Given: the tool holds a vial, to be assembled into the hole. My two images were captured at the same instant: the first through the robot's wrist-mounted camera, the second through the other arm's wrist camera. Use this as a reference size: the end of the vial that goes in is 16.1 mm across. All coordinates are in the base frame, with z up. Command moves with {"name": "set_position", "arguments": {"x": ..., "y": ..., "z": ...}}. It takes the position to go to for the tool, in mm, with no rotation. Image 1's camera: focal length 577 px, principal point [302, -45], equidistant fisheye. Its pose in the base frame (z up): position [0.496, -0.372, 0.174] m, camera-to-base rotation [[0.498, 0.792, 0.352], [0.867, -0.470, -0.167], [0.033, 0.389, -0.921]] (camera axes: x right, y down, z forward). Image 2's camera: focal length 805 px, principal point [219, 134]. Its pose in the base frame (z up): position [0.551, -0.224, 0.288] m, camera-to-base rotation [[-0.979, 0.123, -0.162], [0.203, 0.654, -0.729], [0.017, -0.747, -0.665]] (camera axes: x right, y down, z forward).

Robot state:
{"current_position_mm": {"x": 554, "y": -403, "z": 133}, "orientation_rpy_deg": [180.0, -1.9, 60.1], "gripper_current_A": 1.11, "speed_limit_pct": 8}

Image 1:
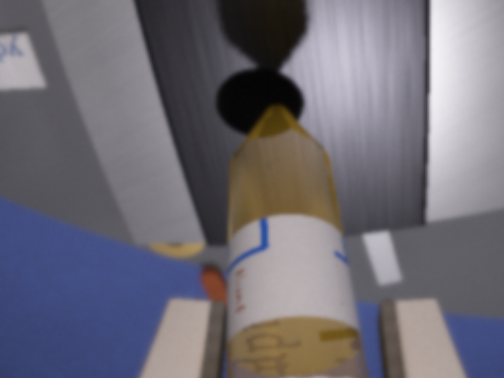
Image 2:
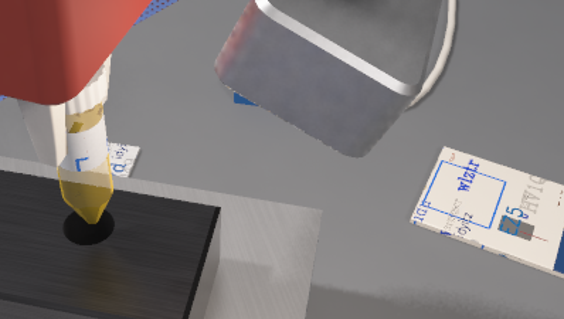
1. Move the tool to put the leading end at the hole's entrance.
{"name": "set_position", "arguments": {"x": 556, "y": -408, "z": 125}}
